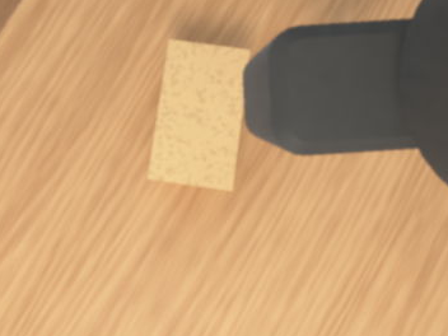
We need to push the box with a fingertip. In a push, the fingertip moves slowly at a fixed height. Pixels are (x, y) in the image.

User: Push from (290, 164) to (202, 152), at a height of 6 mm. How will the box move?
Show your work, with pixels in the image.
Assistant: In the image, it goes mostly left.
The center of mass is at (199, 116).
The push's line passes below the center of mass.
Pushing left, below the center of mass, turns it clockwise.
Answer: It slides, and turns clockwise by about 25° (seen from above).
